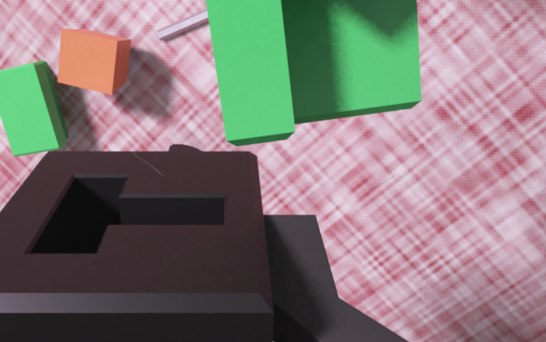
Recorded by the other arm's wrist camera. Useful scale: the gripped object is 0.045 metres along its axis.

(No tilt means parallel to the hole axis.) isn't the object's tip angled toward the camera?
yes

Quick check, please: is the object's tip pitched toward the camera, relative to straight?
Yes

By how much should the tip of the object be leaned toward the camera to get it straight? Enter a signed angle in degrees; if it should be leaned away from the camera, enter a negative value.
-7°

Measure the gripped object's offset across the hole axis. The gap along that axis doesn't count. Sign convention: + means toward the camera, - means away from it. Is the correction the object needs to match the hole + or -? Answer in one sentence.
The correction is -.

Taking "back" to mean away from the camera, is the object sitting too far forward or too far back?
too far forward

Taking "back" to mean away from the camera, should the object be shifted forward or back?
back

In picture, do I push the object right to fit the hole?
No

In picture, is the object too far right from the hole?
Yes

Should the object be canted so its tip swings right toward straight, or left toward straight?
Left

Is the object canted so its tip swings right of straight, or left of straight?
Right
